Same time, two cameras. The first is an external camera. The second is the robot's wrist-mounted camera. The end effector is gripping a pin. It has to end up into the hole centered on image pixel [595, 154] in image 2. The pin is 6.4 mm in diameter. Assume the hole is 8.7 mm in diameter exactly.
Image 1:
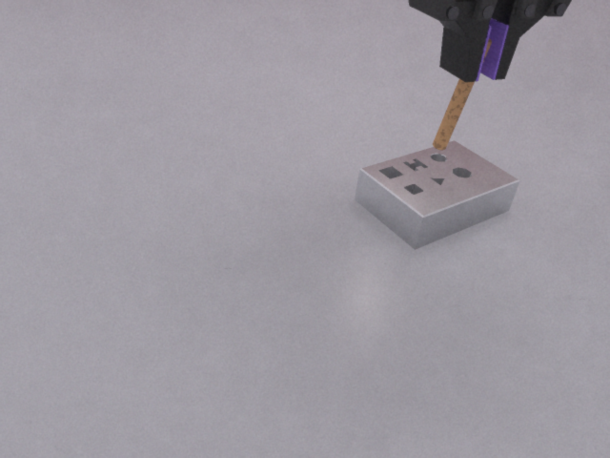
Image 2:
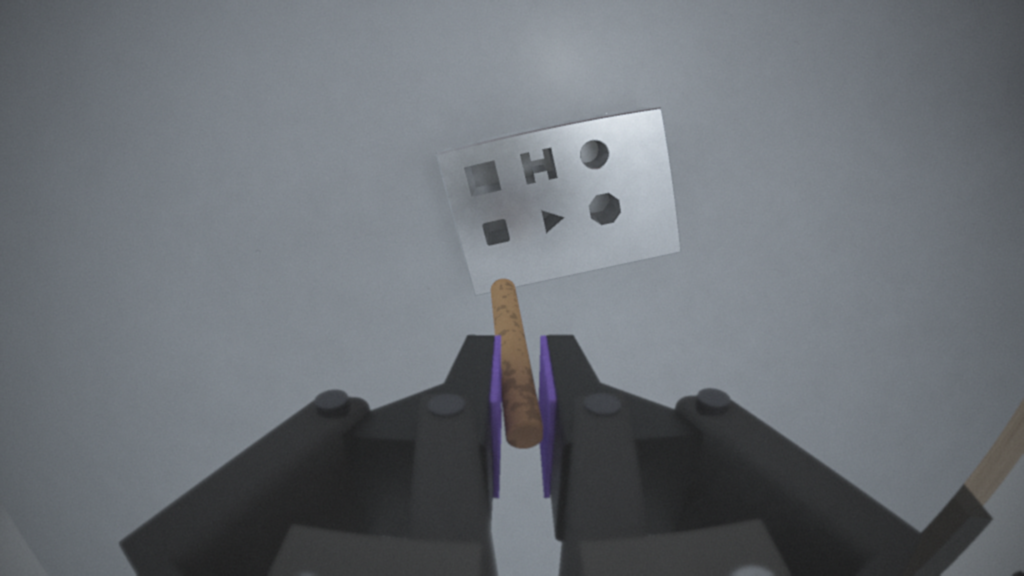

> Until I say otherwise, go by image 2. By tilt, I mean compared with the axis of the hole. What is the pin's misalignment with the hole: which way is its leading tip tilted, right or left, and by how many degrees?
Left, 5 degrees
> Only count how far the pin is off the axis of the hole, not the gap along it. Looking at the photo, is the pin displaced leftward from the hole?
Yes
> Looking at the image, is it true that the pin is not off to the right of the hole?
Yes
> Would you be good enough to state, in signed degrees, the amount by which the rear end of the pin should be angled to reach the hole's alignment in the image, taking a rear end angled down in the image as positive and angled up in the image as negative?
-6°
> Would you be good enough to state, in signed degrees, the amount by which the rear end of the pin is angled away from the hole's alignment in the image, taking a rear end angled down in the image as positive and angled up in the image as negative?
+6°
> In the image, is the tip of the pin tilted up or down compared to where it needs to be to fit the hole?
up
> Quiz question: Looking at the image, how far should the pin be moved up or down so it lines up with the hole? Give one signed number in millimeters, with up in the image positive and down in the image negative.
+32.0 mm
